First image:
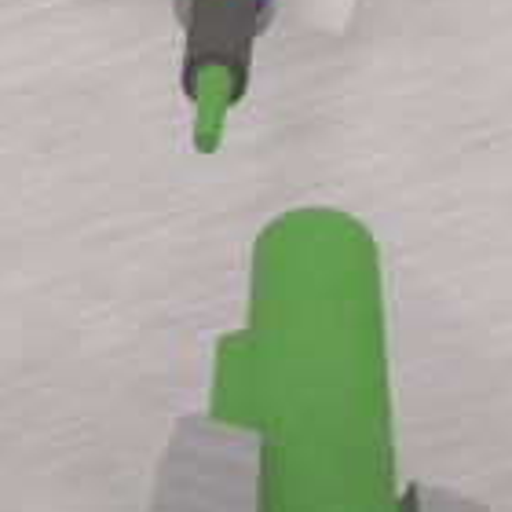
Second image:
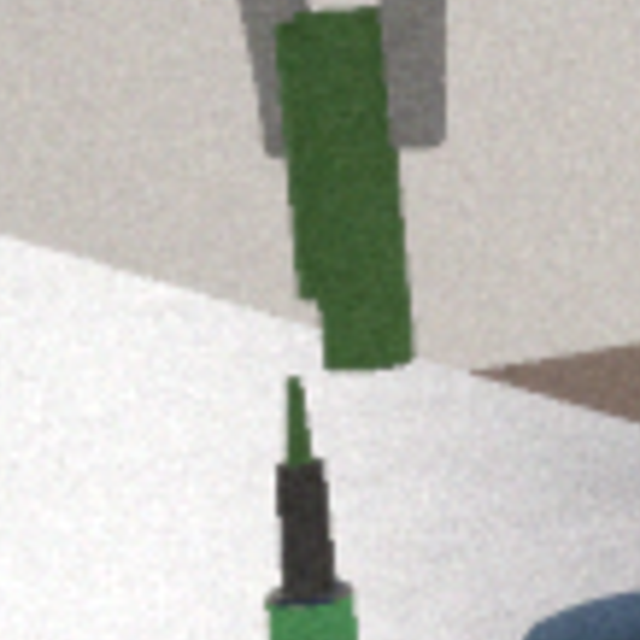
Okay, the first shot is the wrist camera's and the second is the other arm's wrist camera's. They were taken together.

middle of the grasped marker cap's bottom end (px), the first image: [315, 257]
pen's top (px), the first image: [206, 143]
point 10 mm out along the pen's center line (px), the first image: [197, 214]
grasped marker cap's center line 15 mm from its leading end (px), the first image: [315, 379]
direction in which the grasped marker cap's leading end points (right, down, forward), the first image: [0.03, -0.46, 0.89]
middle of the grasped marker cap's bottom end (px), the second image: [370, 365]
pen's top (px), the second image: [293, 377]
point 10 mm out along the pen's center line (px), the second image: [287, 298]
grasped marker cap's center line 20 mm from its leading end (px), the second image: [355, 200]
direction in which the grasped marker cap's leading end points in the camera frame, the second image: [0.08, 1.00, 0.04]
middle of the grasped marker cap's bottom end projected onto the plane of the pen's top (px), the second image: [371, 385]
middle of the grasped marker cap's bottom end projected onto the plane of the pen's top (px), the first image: [314, 239]

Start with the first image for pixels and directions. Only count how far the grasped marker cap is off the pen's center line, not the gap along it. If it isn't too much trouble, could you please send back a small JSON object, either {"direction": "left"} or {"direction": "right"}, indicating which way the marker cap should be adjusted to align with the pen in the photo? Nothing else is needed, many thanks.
{"direction": "left"}

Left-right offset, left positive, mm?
-9.9 mm

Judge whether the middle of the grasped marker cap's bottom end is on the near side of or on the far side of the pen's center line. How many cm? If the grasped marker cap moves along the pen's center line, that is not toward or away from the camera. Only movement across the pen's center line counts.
0.97 cm to the far side

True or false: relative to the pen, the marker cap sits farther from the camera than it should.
True

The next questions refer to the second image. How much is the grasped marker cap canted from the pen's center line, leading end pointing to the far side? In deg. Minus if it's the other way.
-1.2

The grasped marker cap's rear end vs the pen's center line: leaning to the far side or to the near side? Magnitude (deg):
1.2° to the far side

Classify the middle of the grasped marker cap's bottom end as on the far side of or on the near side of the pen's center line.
near side

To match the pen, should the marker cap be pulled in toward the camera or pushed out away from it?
Pushed out
